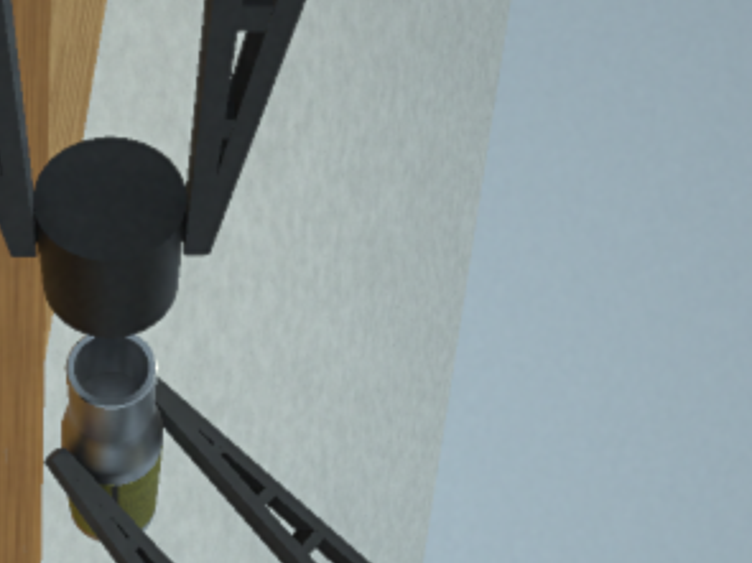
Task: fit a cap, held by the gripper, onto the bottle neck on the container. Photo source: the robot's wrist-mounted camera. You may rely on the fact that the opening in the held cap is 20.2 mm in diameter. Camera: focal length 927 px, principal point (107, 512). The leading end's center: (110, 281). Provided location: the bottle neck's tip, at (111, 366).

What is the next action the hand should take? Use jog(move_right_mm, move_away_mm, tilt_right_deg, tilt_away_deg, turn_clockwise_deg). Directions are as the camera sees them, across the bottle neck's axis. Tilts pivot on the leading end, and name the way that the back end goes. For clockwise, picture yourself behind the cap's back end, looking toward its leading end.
jog(0.0, 0.0, 0, 0, 0)

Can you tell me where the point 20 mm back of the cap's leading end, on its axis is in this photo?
(109, 204)

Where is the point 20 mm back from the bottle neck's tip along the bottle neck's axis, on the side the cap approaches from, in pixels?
(110, 312)

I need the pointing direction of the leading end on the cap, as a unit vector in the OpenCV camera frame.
[0.01, 0.37, 0.93]

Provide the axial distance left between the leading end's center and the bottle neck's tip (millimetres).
30 mm

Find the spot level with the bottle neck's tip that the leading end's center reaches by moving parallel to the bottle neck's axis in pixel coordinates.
(111, 366)

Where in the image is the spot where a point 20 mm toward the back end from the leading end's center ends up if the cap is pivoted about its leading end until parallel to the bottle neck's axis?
(109, 204)
